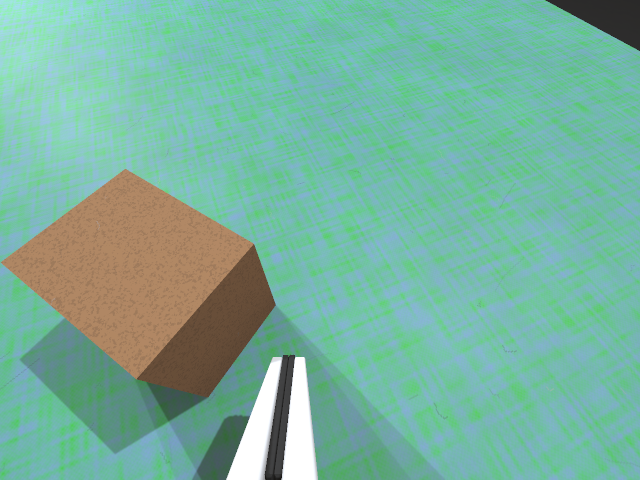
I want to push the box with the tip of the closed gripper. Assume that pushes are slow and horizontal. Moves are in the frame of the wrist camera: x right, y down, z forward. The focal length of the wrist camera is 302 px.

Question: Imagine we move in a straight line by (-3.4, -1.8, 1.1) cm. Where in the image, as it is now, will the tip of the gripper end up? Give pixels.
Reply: (200, 310)

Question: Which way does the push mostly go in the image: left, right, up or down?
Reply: left

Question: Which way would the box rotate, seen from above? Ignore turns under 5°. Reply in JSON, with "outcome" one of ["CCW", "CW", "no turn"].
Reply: {"outcome": "no turn"}

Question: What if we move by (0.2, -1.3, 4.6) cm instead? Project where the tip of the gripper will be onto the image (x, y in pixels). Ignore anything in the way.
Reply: (302, 304)

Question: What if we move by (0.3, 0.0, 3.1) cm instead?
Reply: (303, 339)
